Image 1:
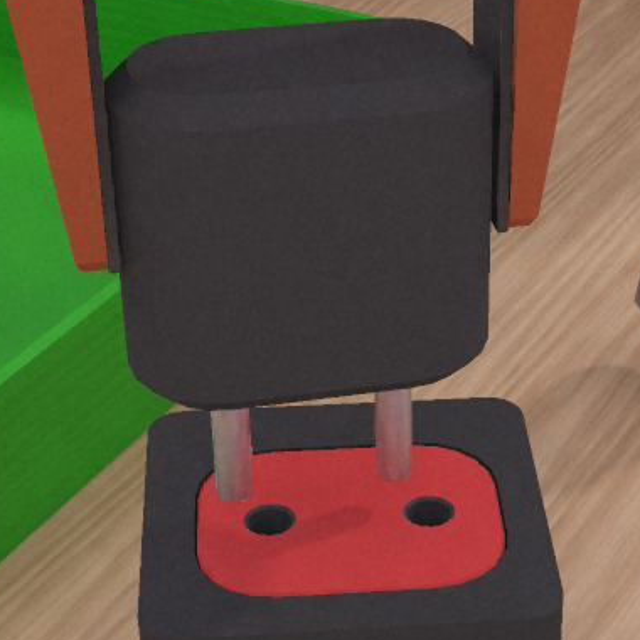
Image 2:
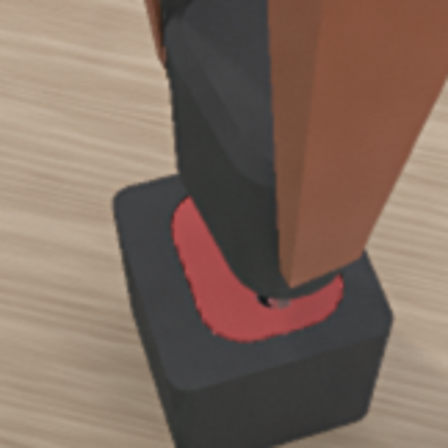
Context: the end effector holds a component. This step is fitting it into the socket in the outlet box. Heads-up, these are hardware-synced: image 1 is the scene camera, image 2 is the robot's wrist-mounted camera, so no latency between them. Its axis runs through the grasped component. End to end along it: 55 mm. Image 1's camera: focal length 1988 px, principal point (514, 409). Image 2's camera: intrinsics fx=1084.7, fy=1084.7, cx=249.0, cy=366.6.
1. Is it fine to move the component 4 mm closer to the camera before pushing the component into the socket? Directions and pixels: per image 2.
No. That move goes the wrong way. Roll the component 8° clockwise, as seen from its tail end. Move the component 4 mm farther from the camera. Then push it straight in.
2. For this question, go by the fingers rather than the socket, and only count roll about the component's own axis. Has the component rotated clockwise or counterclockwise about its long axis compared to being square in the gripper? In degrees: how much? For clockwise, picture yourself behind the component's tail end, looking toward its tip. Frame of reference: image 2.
0°
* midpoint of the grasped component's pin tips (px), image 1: (315, 484)
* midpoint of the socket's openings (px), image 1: (349, 515)
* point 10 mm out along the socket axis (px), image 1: (348, 446)
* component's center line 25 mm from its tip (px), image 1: (308, 302)
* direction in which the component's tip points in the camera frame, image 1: [-0.02, 0.83, 0.55]
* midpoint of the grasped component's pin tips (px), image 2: (258, 261)
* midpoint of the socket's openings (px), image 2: (256, 254)
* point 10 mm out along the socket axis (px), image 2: (256, 226)
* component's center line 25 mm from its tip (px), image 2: (260, 186)
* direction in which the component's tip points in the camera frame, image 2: [-0.01, 0.43, 0.90]
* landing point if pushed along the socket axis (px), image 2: (257, 272)
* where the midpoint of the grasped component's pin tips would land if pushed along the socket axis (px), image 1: (316, 512)
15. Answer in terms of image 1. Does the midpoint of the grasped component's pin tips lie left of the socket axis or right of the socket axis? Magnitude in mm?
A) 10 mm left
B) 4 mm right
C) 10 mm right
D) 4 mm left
D
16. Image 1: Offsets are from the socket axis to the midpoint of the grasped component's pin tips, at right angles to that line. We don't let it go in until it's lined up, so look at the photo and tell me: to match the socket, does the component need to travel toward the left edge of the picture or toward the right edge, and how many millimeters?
Toward the right edge, 4 mm
